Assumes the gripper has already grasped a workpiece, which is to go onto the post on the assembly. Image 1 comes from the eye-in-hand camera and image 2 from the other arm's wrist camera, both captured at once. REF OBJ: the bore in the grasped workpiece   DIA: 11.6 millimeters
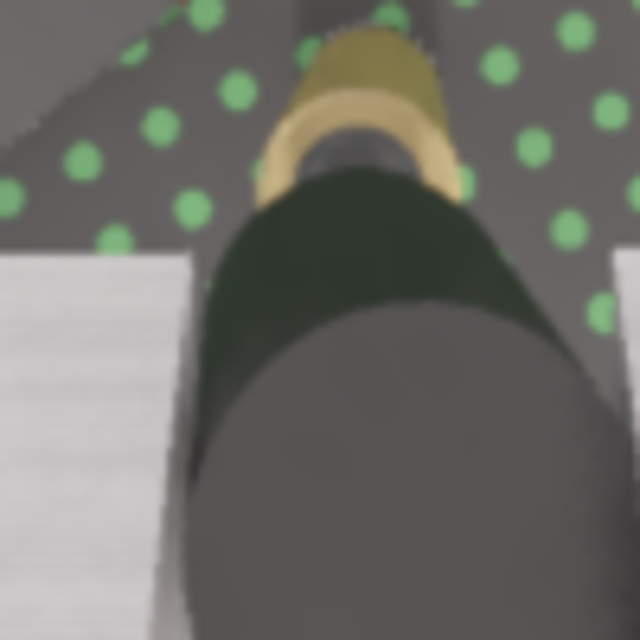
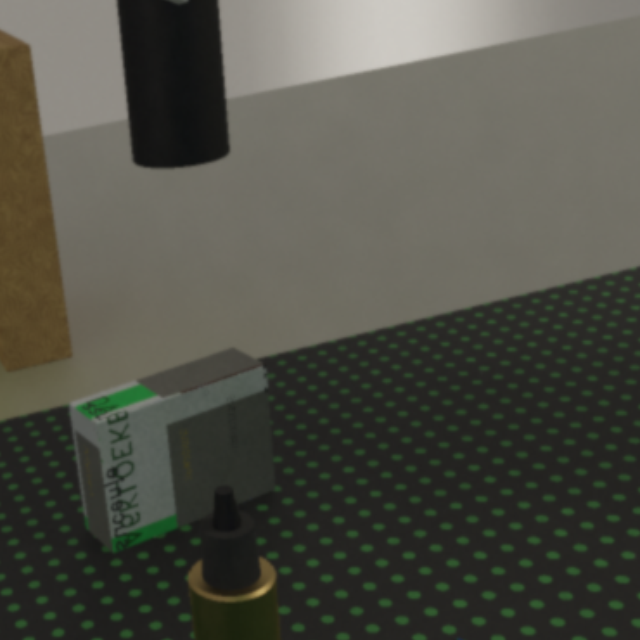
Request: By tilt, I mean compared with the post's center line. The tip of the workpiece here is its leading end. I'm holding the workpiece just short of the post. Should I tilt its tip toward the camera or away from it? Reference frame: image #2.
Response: Away from the camera.

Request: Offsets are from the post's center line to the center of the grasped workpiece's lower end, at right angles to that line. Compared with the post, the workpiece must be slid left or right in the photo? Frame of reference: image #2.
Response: Right

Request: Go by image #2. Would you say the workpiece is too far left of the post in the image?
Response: Yes

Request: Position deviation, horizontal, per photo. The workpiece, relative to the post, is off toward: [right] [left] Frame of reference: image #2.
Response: Left

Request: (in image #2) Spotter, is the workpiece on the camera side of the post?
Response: No
